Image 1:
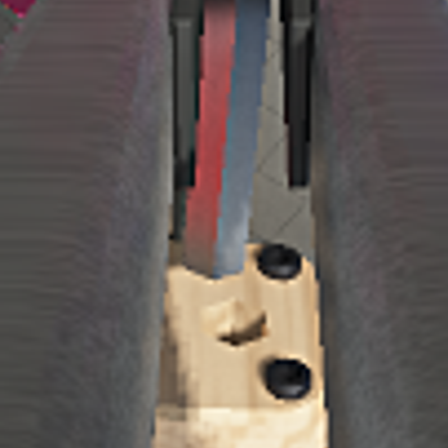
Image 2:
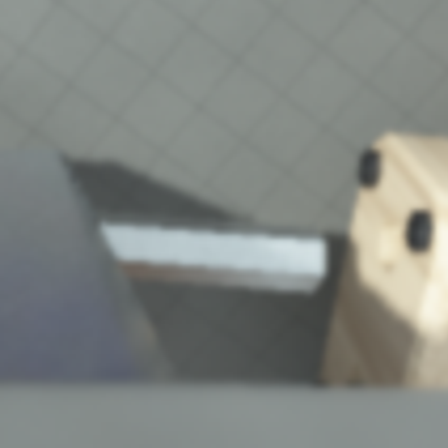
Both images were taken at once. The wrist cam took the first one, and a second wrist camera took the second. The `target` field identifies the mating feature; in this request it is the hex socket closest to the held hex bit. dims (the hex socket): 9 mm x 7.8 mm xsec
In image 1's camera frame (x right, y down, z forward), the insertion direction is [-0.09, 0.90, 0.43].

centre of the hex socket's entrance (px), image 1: (234, 322)
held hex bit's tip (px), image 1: (213, 261)
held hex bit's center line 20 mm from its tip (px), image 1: (225, 118)
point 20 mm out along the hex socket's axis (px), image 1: (248, 185)
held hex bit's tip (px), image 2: (318, 260)
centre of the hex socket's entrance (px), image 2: (390, 241)
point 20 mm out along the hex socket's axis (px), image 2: (242, 229)
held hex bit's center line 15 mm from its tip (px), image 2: (207, 251)
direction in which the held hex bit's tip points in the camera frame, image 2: [1.00, 0.08, 0.05]
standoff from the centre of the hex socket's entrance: 9 mm
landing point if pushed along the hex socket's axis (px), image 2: (386, 265)
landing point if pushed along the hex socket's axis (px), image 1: (207, 323)
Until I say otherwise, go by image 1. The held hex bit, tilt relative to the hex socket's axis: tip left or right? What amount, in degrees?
0 degrees
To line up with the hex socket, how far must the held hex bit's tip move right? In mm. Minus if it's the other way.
3
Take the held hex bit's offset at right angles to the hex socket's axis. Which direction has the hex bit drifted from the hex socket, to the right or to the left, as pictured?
It has drifted to the left.
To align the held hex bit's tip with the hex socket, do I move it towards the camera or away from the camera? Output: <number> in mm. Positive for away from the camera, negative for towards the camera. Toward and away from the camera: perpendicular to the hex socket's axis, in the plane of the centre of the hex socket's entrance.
1
